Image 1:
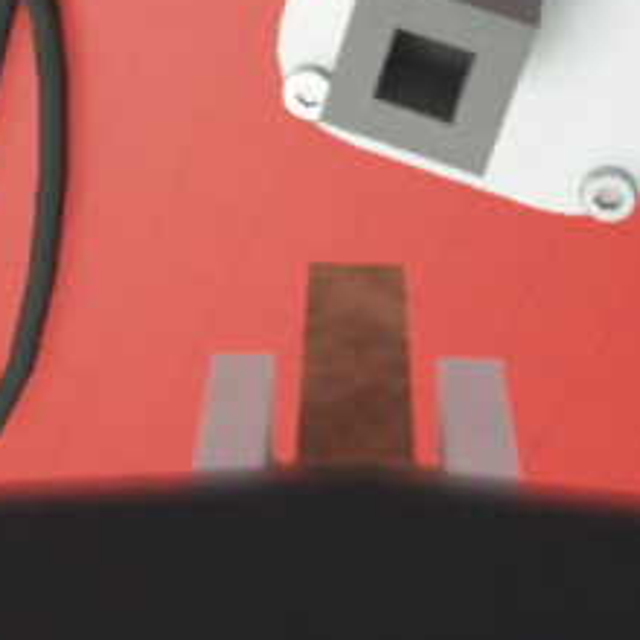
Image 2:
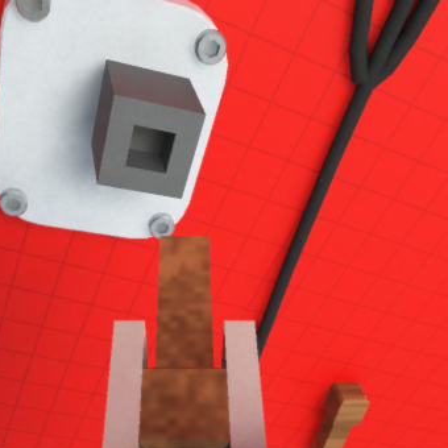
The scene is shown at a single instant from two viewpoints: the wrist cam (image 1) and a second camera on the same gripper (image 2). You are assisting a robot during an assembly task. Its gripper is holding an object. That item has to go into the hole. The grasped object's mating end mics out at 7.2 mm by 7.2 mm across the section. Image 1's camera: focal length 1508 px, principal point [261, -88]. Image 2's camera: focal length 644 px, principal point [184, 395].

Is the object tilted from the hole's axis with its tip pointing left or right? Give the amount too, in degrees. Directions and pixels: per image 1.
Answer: 7.7° left
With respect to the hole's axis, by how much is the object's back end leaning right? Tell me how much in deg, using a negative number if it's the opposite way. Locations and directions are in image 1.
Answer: 7.7
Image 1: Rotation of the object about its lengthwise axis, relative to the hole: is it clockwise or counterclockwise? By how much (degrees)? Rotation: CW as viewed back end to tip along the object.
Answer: 16.1° counterclockwise
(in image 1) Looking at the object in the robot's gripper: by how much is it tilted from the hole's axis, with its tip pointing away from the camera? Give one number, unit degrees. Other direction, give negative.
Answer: 8.4
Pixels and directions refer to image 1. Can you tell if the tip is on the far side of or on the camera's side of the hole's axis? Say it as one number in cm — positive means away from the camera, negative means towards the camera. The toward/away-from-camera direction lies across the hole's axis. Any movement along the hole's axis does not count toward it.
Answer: 0.08
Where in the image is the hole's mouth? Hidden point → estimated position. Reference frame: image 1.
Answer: [424, 76]
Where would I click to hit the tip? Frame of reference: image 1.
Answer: [356, 304]
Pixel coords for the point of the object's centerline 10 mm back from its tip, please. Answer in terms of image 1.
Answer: [355, 376]
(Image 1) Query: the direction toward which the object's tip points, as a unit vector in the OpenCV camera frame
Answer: [0.06, -0.25, 0.97]
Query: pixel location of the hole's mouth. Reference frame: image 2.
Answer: [150, 150]
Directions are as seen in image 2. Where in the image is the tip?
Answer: [184, 253]
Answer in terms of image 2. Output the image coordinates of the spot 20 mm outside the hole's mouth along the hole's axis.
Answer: [165, 202]
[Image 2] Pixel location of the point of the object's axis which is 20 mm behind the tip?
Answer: [184, 351]
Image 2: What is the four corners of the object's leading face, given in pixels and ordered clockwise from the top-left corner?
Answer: [159, 234], [208, 234], [207, 271], [161, 271]
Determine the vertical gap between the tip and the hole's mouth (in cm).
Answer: 3.71
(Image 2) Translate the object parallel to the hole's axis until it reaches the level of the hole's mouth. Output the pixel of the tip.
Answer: [152, 146]
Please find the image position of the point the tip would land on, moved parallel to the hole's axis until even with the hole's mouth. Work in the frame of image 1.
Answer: [419, 83]
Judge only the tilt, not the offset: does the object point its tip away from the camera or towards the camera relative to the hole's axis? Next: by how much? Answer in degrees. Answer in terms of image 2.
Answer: 4.0° towards
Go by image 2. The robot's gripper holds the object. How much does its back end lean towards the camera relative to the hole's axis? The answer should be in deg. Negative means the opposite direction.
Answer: -4.0
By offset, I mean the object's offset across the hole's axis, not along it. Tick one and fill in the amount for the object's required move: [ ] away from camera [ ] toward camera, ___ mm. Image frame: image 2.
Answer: Away from camera, 0.6 mm
